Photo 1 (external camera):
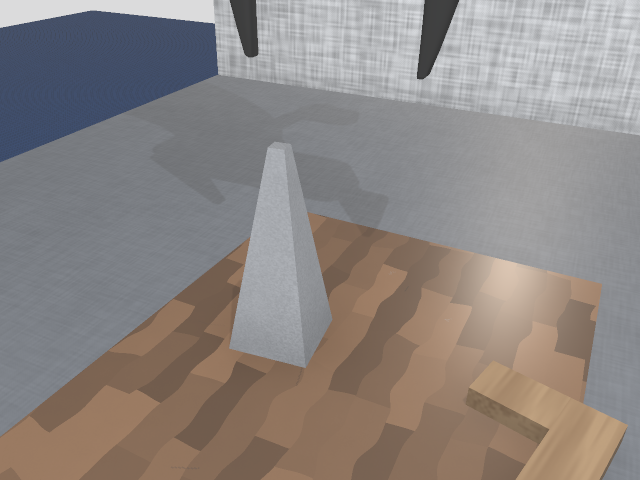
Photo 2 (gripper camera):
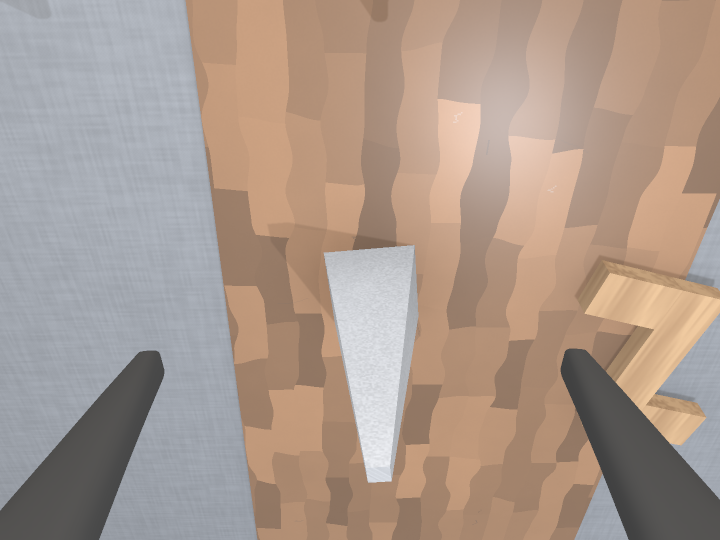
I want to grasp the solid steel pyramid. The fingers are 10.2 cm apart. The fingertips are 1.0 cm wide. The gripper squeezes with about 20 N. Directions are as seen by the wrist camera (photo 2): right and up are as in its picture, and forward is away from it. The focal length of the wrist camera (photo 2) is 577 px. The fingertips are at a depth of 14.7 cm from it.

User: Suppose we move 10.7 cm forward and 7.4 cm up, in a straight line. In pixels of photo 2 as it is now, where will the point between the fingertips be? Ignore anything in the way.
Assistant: [361, 154]

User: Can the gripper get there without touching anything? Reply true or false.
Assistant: true

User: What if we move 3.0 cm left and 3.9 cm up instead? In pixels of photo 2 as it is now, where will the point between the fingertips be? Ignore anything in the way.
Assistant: [242, 209]

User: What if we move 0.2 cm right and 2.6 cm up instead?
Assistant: [371, 259]
